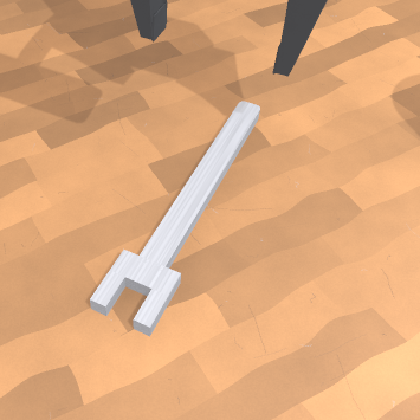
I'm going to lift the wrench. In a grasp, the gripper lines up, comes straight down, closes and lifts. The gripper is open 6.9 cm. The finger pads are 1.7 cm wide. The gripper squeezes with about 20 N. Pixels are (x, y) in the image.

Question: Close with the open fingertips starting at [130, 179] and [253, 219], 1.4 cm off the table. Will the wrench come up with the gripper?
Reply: No
